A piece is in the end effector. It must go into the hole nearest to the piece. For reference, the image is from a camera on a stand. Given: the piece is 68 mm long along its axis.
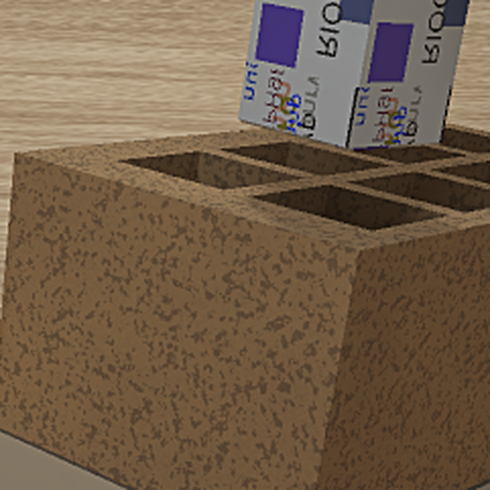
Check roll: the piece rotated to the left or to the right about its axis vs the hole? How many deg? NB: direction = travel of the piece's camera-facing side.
7° left
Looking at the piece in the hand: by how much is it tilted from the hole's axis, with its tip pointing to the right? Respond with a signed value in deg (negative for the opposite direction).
0
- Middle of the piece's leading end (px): (338, 133)
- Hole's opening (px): (349, 206)
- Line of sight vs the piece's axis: 81°
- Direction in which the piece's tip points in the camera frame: [-0.10, 0.91, 0.40]
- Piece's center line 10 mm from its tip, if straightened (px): (349, 72)
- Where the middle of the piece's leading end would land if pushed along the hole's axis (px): (327, 201)
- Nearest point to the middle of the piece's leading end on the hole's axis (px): (361, 137)
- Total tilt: 0°
